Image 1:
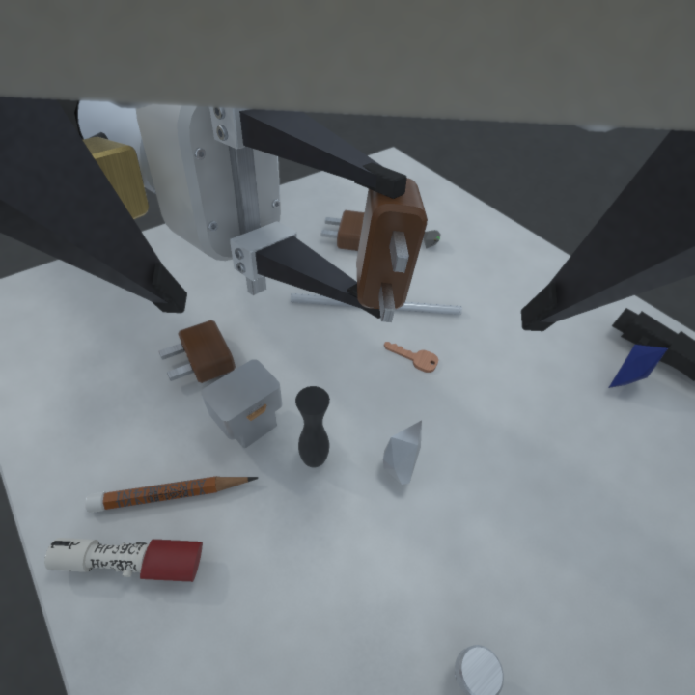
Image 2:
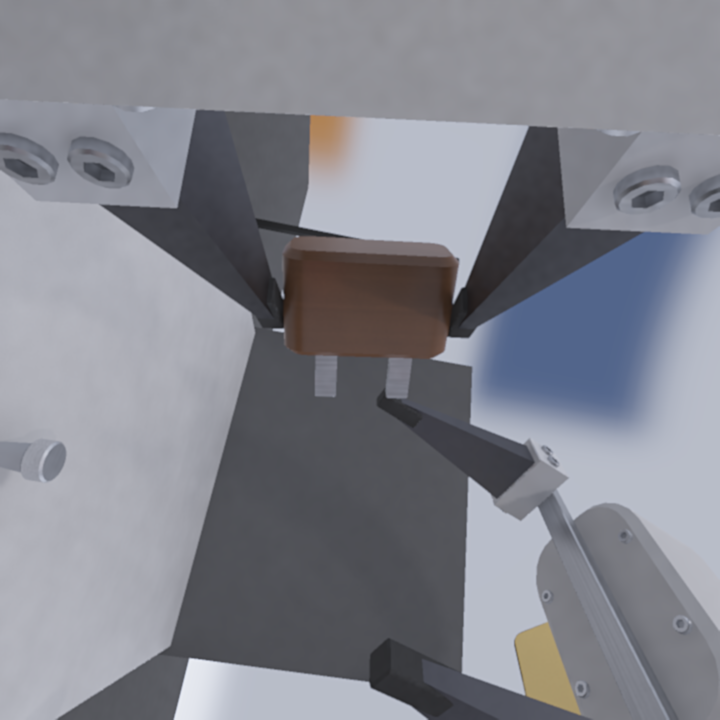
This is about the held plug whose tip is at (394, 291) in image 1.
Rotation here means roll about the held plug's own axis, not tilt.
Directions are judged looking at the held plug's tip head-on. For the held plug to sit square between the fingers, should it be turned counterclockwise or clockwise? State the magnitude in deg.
5° counterclockwise

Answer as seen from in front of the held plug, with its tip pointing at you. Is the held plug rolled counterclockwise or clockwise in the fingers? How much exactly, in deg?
5° clockwise

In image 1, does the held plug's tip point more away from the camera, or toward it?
toward
